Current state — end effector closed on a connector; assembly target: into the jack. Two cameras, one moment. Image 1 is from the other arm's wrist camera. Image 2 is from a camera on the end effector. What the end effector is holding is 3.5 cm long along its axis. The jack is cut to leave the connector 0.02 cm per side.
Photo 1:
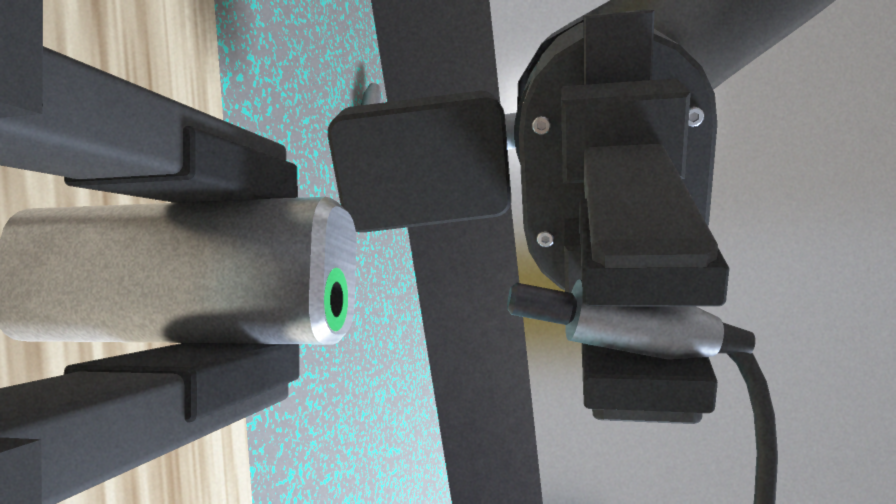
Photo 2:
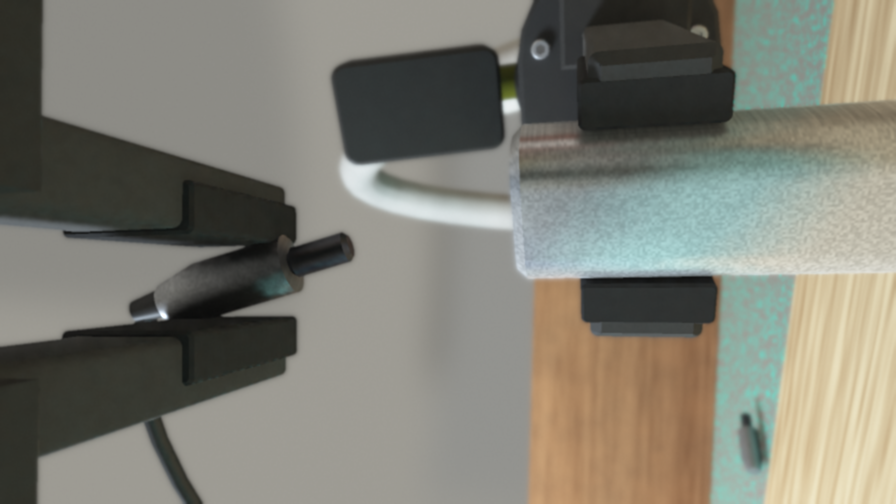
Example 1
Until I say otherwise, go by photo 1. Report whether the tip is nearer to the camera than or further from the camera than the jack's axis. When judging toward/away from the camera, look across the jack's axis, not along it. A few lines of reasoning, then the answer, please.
Photo 1: tip at (509, 297), jack at (336, 299)
Photo 2: tip at (350, 245), jack at (517, 225)
Let g be the gap along the axis, d the offset away from photo 1's camera, and s the offset downward in photo 1
s ≈ -0.1 mm
In photo 1 it looks 28.5 mm out along the axis: 0.93 g + 0.37 d = 28.5
In photo 2 it looks 2.5 mm across the axis (down is positive): 0.41 d + 0.91 s = 2.5
Solving: g = 28.1 mm, d = 6.3 mm
Answer: further

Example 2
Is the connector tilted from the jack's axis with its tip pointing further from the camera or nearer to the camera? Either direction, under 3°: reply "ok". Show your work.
If it were straight, the connector would be seen about 85° from end-on
It's seen about 96° from end-on
Its back end leans 96 - 85 = 11° further from the camera, so its tip points nearer to the camera
Answer: nearer

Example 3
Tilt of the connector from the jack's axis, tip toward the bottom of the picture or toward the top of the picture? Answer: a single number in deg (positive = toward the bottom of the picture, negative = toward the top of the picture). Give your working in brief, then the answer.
Tip at (509, 297)
30 mm back along its center line: (685, 331)
If it were straight, that would be at (699, 296)
The difference has a component of 35.4 px toward the bottom of the picture
At about 6.17 px/mm, that's 35.4 / 6.17 = 5.7 mm
Its back end leans asin(5.7 / 30) = 11° that way, so its tip points toward the top of the picture
Answer: -11

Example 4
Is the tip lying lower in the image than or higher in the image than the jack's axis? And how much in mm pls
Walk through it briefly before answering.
Tip at (509, 297), jack at (336, 299)
Gap along the axis ≈ 28.1 mm
Pushed straight in, it lands at (350, 298)
Its miss has a component of 0.8 px toward the top of the picture
Scale that way ≈ 5.84 px/mm
Offset = 0.8 / 5.84 = 0.1 mm
Answer: 0.1 mm higher
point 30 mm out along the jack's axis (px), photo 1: (517, 298)
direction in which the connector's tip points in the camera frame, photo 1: [-0.98, -0.19, 0.01]
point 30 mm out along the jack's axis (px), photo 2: (352, 231)
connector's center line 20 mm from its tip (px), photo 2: (243, 278)
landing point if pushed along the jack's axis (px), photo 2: (515, 240)

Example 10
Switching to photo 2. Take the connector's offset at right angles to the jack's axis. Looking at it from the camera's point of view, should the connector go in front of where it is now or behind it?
behind

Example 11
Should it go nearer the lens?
No
